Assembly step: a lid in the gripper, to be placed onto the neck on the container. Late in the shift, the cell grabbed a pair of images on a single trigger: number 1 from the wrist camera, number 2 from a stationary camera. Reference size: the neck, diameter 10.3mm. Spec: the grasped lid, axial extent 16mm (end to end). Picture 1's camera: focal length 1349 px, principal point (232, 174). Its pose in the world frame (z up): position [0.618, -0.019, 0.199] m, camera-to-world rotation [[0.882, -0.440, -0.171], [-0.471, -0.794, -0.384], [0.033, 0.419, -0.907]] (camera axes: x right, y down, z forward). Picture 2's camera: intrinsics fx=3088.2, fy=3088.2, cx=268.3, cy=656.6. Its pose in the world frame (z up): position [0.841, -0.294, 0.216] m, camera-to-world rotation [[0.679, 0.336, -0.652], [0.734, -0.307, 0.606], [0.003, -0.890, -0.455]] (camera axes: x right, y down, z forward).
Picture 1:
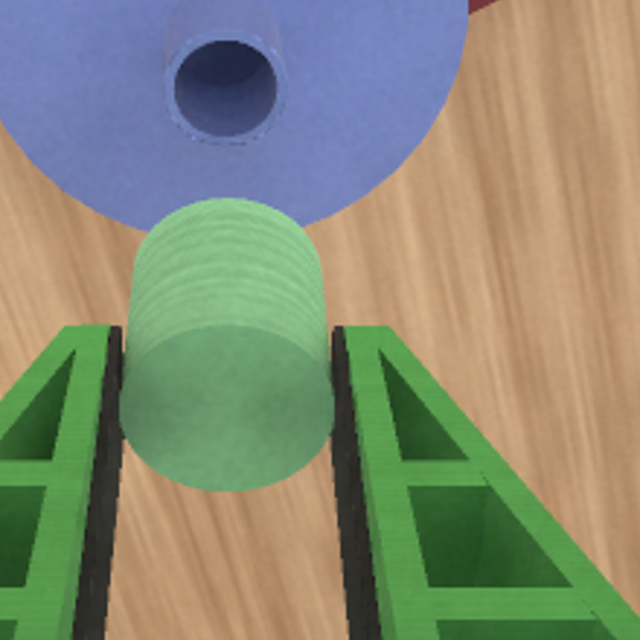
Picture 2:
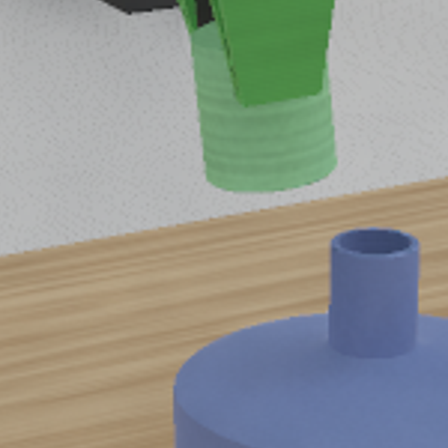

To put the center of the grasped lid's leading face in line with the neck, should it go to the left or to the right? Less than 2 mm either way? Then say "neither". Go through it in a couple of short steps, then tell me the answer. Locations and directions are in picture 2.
Leading end at (271, 172), neck at (374, 241)
Gap along the axis ≈ 9.3 mm
Pushed straight on, it lands at (271, 250)
Its miss has a component of 103.5 px to the left
Scale that way ≈ 8.75 px/mm
Offset = 103.5 / 8.75 = 11.8 mm
Answer: Right
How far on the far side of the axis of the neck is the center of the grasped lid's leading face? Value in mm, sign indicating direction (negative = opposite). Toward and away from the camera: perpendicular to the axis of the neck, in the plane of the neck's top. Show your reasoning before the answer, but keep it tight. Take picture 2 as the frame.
Picture 2: leading end at (271, 172), neck at (374, 241)
Picture 1: leading end at (227, 276), neck at (225, 89)
Let g be the gap along the axis, d the offset away from picture 2's camera, and s the offset to the right in picture 2
s ≈ -11.8 mm
In picture 2 it looks 7.6 mm out along the axis: 0.94 g + 0.33 d + 0.01 s = 7.6
In picture 1 it looks -1.0 mm across the axis (right is positive): -0.94 d + 0.34 s = -1.0
Solving: g = 9.3 mm, d = -3.2 mm
Answer: -3.2
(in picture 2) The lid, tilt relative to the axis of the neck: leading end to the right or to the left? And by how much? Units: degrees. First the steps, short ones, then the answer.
Leading end at (271, 172)
10 mm back along its center line: (262, 85)
If it were straight, that would be at (272, 85)
The difference has a component of 9.3 px to the left
At about 9.0 px/mm, that's 9.3 / 9.0 = 1.0 mm
Its tail end leans asin(1.0 / 10) = 6° that way, so its leading end points to the right
Answer: Right, 6 degrees
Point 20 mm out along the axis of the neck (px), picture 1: (233, 195)
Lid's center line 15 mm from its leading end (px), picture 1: (227, 400)
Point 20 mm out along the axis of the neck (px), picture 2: (378, 71)
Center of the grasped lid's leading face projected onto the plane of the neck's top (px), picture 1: (224, 223)
